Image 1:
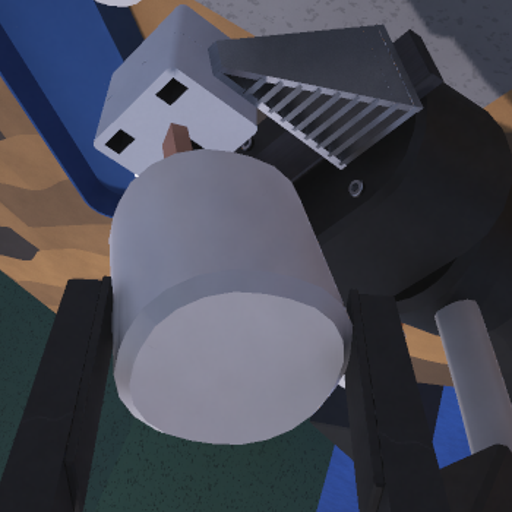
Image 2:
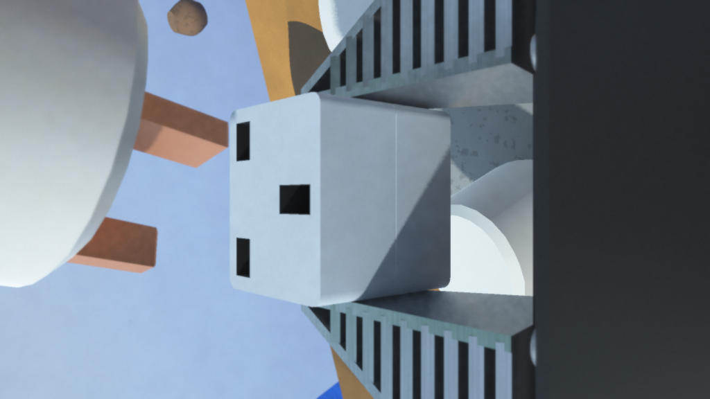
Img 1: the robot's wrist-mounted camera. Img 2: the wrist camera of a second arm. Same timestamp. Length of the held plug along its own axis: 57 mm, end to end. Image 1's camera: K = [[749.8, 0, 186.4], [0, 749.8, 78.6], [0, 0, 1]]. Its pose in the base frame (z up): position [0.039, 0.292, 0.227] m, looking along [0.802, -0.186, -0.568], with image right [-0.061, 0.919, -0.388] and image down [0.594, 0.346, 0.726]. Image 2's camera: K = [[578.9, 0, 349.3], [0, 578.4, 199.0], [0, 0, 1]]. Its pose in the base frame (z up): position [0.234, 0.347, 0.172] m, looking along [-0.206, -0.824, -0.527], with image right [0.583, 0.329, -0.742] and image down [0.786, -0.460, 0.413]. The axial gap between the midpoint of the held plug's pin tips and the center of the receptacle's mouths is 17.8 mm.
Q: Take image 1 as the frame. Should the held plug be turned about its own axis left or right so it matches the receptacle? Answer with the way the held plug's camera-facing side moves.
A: Right
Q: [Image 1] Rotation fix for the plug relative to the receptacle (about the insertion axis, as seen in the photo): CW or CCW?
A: CW
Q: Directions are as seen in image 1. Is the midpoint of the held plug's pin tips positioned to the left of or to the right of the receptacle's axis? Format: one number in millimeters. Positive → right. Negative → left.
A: 6.9
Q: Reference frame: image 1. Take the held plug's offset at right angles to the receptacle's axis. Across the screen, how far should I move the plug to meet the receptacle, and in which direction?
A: 6.9 mm to the left
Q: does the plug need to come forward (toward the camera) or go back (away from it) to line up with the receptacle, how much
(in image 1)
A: back, 1.6 mm
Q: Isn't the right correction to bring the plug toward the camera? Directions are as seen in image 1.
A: No
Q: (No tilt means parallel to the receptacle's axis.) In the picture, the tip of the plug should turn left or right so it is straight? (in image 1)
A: right
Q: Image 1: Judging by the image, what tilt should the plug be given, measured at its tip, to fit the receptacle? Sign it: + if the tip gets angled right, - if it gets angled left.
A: 10°
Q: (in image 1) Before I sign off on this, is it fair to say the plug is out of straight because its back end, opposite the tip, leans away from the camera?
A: No
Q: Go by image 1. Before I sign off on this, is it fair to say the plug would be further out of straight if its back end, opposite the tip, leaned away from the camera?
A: No
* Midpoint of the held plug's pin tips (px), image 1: (196, 182)
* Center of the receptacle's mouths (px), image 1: (173, 137)
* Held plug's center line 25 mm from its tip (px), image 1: (211, 250)
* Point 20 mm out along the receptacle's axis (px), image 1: (166, 190)
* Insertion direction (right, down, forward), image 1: [0.07, -0.57, 0.82]
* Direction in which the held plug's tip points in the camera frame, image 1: [-0.11, -0.45, 0.89]
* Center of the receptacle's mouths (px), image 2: (270, 199)
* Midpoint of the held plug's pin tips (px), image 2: (187, 165)
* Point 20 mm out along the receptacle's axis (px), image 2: (160, 199)
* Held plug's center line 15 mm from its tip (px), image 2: (86, 135)
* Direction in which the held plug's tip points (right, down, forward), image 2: [0.71, 0.23, 0.67]
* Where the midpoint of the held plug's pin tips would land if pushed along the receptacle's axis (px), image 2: (285, 169)
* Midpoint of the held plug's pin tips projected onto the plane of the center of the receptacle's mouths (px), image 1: (200, 135)
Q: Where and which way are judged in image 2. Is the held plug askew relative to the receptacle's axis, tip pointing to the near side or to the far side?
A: Far side
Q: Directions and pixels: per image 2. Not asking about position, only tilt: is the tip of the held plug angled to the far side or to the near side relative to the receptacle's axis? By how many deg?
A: 3° to the far side
